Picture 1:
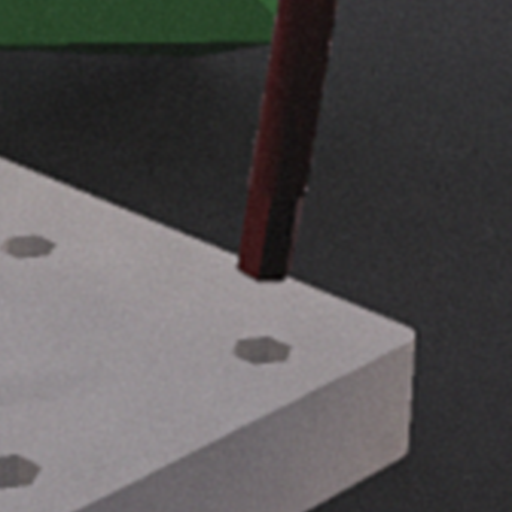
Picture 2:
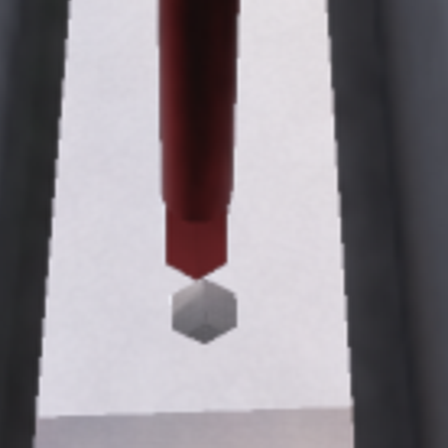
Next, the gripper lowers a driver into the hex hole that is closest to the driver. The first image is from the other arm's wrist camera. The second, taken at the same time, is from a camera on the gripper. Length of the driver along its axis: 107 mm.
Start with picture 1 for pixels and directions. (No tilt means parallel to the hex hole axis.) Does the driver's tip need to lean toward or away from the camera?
It needs to lean toward the camera.
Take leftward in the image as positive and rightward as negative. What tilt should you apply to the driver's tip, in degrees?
-6°
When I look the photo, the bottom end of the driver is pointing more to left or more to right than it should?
left
